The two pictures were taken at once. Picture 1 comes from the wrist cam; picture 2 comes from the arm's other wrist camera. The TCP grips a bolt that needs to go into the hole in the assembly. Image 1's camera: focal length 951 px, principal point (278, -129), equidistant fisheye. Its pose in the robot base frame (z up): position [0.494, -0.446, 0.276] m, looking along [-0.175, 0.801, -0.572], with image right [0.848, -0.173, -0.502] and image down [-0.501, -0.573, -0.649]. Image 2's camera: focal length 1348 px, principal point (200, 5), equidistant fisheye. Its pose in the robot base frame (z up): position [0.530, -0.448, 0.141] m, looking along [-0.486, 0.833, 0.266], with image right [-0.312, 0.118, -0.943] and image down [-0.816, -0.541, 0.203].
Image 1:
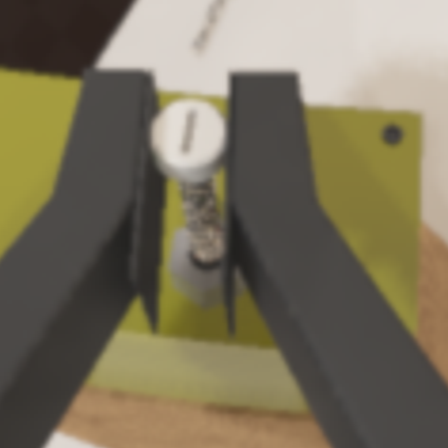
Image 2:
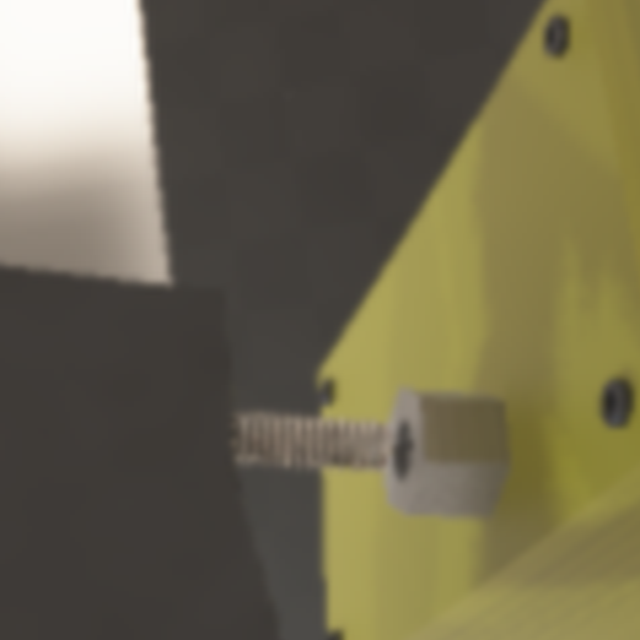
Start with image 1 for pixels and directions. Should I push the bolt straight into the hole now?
Yes. It's lined up and straight, so push it straight in.
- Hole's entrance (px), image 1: (207, 253)
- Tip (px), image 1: (207, 247)
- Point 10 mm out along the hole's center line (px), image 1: (202, 228)
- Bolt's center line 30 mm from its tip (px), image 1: (193, 156)
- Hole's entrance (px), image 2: (402, 450)
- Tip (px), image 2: (382, 447)
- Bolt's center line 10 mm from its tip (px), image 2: (279, 440)
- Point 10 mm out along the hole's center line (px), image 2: (300, 445)
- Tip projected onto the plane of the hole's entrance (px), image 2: (403, 448)
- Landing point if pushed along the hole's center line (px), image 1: (208, 252)
